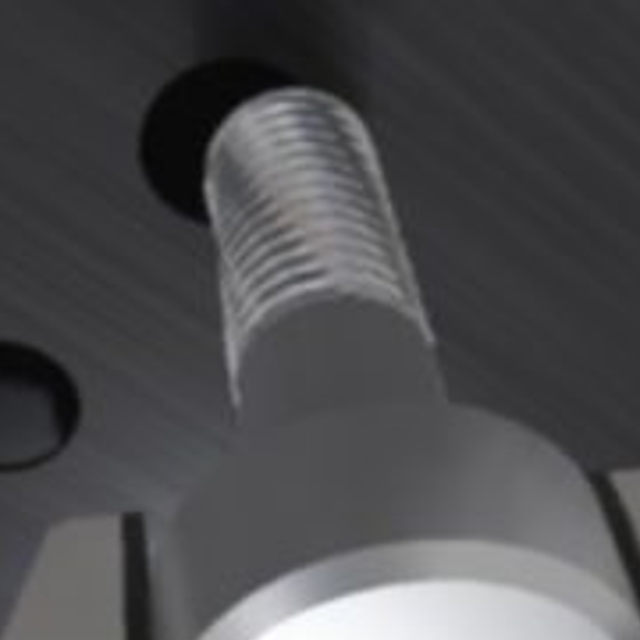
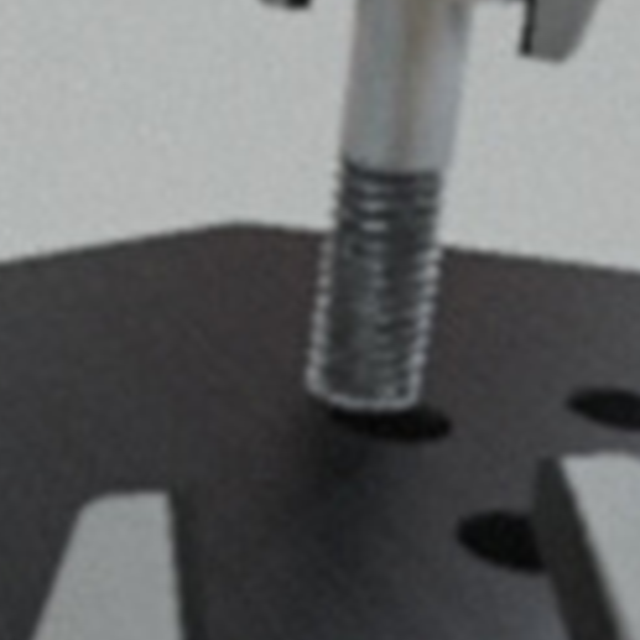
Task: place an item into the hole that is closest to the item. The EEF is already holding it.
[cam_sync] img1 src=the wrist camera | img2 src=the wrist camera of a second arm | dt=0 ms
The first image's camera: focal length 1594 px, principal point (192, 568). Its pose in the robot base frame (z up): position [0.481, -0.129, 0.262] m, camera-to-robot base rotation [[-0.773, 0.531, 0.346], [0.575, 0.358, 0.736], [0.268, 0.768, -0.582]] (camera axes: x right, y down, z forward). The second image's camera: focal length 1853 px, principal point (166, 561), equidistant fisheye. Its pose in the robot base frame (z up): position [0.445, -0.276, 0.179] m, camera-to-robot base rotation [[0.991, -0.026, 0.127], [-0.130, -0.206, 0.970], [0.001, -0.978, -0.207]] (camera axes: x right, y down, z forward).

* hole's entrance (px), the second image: (390, 418)
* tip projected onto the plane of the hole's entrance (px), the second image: (358, 406)
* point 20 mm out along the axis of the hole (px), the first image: (249, 259)

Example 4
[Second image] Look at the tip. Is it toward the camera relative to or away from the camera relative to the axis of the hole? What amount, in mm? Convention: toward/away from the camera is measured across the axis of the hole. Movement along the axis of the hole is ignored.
2.8 mm away

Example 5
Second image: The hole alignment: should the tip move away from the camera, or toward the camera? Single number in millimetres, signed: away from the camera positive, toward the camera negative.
-2.8
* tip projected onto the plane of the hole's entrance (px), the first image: (287, 152)
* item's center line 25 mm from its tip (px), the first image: (320, 313)
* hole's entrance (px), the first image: (230, 146)
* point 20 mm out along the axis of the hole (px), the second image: (411, 280)
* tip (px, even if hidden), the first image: (289, 164)
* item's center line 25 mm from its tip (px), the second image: (385, 218)
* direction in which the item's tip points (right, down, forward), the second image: [-0.09, 0.89, 0.45]
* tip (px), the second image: (361, 391)
